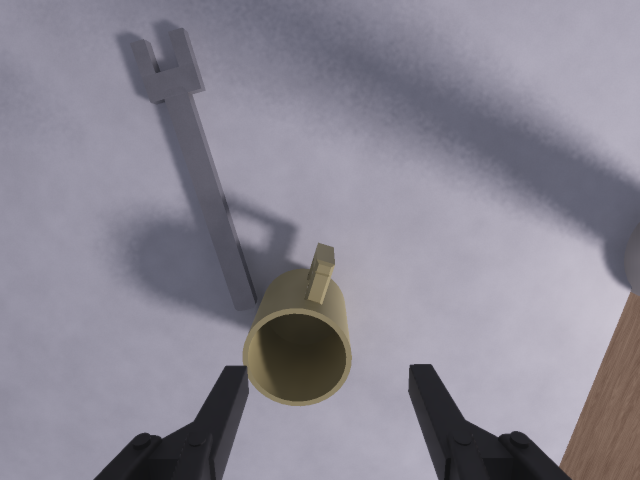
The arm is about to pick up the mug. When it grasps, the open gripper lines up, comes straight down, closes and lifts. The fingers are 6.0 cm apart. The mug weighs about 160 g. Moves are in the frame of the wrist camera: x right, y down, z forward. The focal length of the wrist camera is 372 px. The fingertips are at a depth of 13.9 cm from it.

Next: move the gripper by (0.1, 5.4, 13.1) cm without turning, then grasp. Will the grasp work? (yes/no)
no

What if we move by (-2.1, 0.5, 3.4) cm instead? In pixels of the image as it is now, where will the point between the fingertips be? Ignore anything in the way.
(281, 362)

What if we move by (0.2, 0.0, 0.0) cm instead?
(334, 379)
